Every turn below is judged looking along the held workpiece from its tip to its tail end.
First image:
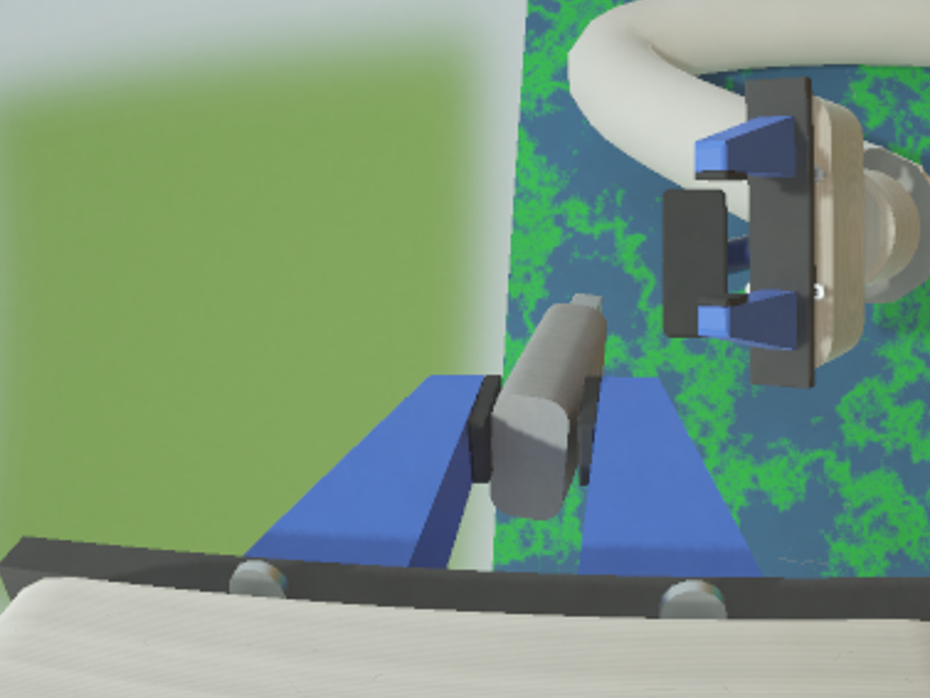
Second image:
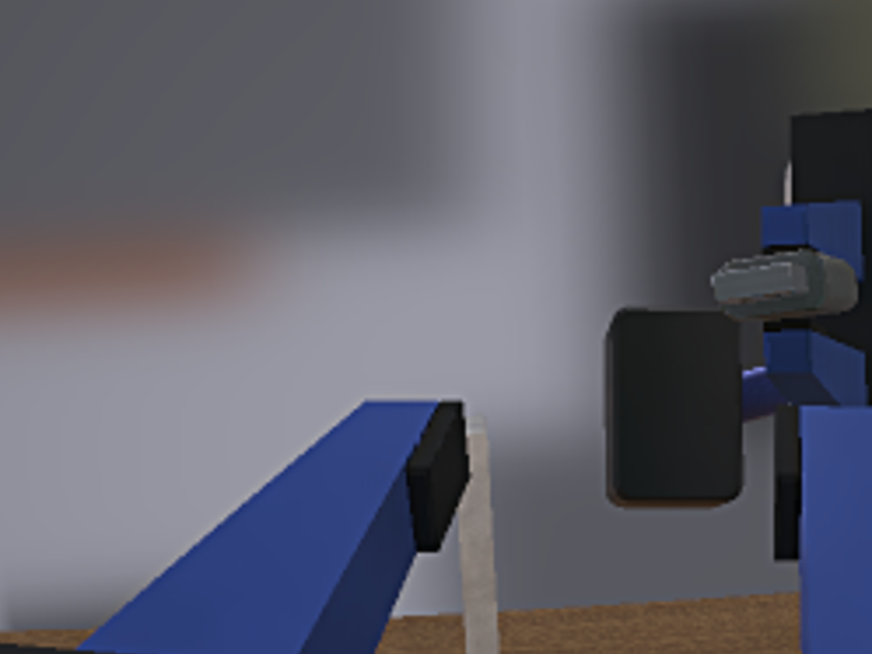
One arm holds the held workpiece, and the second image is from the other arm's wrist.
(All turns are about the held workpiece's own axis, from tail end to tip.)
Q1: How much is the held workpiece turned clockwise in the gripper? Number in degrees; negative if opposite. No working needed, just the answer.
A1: -6

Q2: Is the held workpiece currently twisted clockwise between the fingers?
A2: no

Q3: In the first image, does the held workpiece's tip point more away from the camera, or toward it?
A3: away
